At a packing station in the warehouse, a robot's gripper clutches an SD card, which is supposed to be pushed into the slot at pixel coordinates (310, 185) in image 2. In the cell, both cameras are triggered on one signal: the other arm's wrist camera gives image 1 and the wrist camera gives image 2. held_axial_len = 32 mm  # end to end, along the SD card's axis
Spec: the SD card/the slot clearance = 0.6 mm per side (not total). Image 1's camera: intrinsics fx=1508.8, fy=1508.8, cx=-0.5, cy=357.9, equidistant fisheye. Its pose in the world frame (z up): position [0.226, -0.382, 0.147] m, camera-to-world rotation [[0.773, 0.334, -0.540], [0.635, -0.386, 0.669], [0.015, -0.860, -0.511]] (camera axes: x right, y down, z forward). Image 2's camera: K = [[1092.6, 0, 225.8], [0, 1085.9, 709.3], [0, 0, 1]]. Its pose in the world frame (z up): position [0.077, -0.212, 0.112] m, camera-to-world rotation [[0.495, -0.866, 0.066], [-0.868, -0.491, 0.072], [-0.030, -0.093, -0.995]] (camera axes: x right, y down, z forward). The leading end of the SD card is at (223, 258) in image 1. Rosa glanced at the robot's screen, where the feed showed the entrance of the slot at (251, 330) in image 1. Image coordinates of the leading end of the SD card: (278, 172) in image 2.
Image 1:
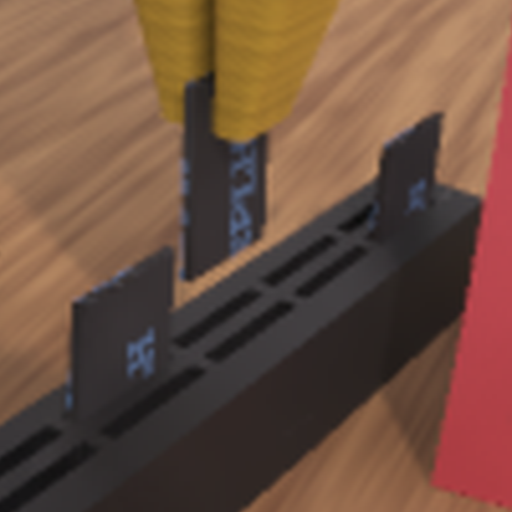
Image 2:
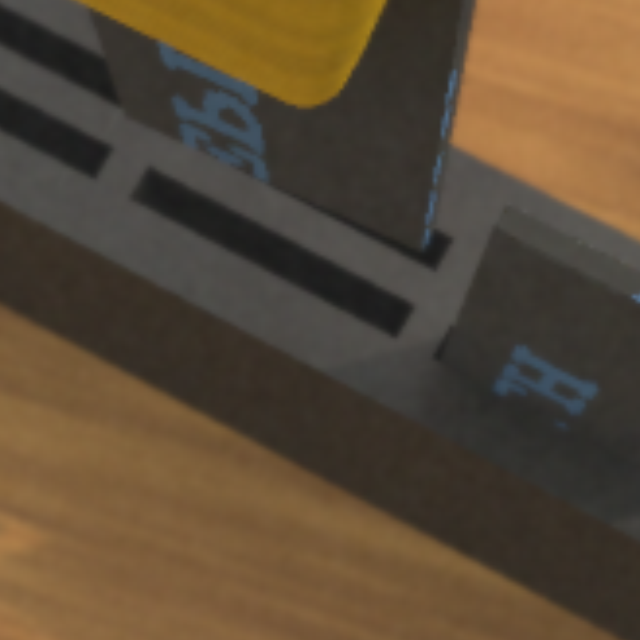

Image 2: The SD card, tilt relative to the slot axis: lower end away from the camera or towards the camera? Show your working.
Lower end at (278, 172)
10 mm back along its center line: (268, 88)
If it were straight, that would be at (280, 79)
The difference has a component of 9.0 px towards the camera
At about 14.96 px/mm, that's 9.0 / 14.96 = 0.6 mm
Its upper end leans asin(0.6 / 10) = 3° that way, so its lower end points away from the camera
=> away
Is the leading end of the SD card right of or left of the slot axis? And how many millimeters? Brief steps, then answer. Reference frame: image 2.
Lower end at (278, 172), slot at (310, 185)
Gap along the axis ≈ 11.2 mm
Pushed straight in, it lands at (275, 251)
Its miss has a component of 30.7 px left
Scale that way ≈ 12.18 px/mm
Offset = 30.7 / 12.18 = 2.5 mm
=> 2.5 mm left
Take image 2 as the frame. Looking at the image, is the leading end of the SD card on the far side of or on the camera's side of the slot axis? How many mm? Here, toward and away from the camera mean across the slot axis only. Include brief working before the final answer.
Image 2: lower end at (278, 172), slot at (310, 185)
Image 1: lower end at (223, 258), slot at (251, 330)
Let g be the gap along the axis, d the offset away from image 2's camera, and s the offset to the right in image 2
s ≈ -2.5 mm
In image 2 it looks 0.7 mm out along the axis: 0.52 g + 0.86 d + 0.02 s = 0.7
In image 1 it looks 11.1 mm out along the axis: 0.87 g - 0.01 d - 0.48 s = 11.1
Solving: g = 11.3 mm, d = -6.0 mm
=> 6.0 mm to the camera's side
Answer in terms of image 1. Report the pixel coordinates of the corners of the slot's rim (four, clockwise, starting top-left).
(202, 356), (281, 299), (297, 305), (219, 363)
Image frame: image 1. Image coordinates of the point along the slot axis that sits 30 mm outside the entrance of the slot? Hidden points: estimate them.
(269, 162)
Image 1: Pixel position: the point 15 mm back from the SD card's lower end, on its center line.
(226, 171)
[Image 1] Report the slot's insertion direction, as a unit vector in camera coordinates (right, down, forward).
[-0.02, 0.86, 0.51]
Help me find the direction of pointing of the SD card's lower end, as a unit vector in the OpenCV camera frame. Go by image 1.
[0.03, 0.90, 0.44]
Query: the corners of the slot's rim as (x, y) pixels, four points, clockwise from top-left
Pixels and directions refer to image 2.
(187, 100), (454, 238), (435, 272), (168, 133)
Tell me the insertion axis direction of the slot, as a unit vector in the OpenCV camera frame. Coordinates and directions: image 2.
[0.03, 0.09, 1.00]
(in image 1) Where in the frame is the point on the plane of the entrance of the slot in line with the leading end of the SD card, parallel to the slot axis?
(218, 318)
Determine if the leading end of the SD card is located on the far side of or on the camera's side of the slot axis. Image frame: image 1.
far side
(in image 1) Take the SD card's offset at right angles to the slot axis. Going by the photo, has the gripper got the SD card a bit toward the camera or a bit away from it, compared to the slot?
A bit away from the camera, 2.8 mm.
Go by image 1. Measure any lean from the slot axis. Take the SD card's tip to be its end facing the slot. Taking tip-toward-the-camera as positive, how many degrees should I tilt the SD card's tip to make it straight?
-4 degrees
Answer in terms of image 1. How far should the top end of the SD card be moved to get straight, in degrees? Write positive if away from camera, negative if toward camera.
-4°
